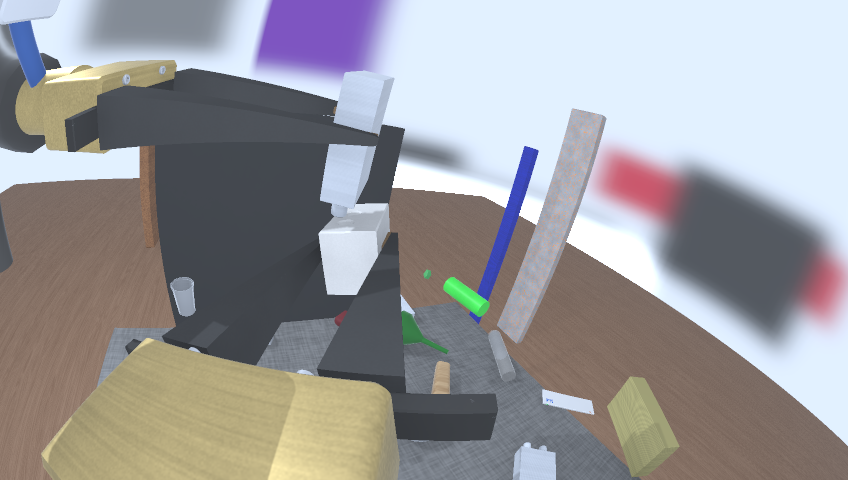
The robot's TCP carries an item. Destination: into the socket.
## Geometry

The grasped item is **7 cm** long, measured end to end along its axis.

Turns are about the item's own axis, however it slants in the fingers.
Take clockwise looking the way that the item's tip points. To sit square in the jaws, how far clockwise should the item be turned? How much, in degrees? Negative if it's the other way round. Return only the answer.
-12
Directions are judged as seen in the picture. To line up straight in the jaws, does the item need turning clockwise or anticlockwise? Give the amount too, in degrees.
12° anticlockwise
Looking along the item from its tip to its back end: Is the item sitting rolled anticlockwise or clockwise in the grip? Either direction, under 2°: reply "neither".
Anticlockwise
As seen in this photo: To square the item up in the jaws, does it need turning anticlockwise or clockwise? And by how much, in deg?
12° anticlockwise
